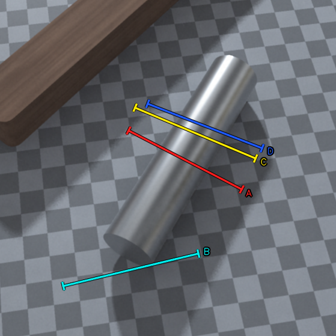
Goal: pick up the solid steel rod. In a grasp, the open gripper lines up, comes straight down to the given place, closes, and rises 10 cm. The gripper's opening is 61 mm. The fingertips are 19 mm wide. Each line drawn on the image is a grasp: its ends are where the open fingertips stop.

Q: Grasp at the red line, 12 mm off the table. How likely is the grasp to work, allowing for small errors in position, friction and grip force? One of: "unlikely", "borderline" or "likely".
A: likely
